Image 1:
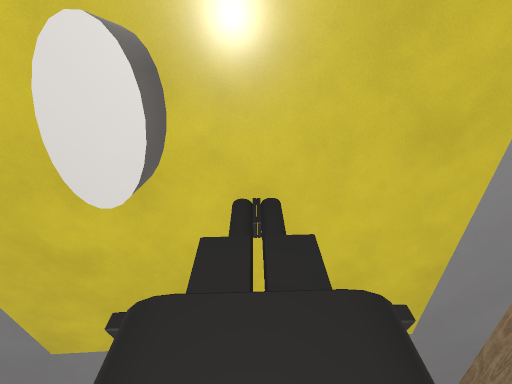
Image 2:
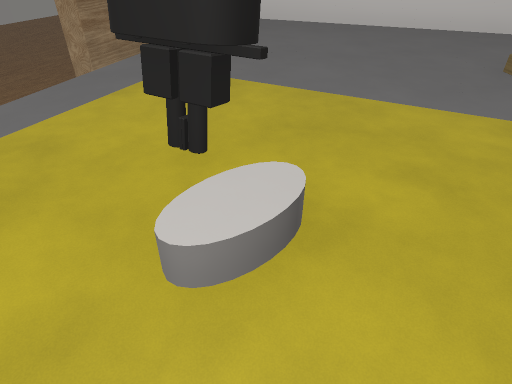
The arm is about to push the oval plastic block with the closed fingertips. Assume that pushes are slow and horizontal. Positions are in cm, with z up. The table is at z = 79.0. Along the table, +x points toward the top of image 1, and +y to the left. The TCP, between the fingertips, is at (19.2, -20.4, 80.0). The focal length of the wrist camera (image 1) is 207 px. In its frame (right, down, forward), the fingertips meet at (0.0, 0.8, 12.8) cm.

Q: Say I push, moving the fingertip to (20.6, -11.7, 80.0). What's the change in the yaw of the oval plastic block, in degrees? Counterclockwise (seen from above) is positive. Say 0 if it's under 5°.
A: -27
